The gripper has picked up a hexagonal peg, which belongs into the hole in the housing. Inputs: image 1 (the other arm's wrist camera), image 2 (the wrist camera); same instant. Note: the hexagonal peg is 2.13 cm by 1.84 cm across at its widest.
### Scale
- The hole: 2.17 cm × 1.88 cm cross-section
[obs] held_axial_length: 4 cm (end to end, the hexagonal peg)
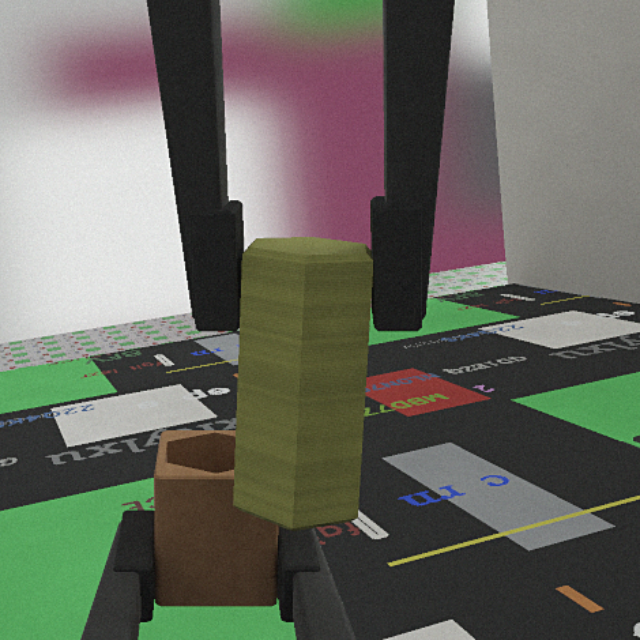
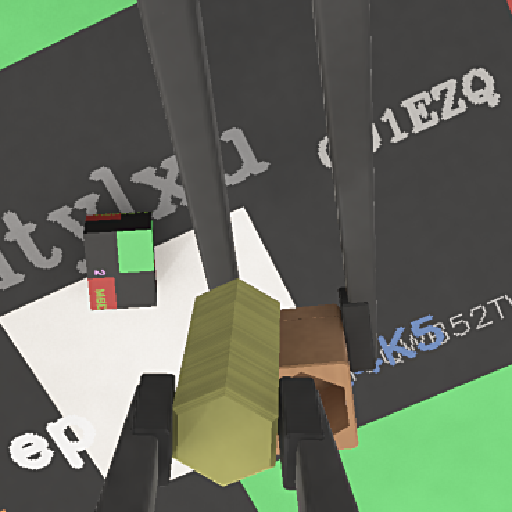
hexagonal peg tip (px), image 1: (296, 501)
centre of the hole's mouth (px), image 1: (215, 451)
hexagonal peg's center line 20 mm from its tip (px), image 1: (302, 377)
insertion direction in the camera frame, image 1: [0.00, 0.99, 0.11]
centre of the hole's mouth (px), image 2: (306, 410)
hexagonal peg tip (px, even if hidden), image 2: (237, 318)
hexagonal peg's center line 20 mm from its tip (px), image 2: (231, 372)
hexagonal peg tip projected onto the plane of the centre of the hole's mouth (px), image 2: (237, 312)
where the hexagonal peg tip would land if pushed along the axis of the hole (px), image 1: (296, 515)
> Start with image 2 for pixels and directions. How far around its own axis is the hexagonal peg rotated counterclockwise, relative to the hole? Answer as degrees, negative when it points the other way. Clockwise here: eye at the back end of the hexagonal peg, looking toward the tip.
-9.5
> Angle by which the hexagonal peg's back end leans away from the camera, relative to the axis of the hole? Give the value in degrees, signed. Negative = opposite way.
-2.2
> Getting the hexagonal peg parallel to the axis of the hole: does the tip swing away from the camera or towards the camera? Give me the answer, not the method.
towards
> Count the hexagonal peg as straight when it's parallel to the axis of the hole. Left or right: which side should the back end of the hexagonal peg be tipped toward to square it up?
Right
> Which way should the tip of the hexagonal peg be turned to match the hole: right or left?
Left
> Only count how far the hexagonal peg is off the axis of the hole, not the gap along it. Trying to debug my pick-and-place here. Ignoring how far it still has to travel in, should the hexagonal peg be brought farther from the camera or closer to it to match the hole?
Farther
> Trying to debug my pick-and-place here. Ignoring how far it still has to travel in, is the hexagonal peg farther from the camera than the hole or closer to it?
Closer
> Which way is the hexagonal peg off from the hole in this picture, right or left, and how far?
Left, 15.1 mm
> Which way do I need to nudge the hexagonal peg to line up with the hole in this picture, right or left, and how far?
Right, 15.1 mm
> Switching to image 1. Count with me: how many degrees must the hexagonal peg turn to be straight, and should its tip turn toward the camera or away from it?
2.3 degrees, toward the camera.
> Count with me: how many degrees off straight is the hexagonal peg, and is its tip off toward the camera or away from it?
2.3 degrees, away from the camera.
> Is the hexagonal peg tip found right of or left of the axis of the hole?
right
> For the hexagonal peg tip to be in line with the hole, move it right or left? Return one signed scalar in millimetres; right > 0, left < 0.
-13.8
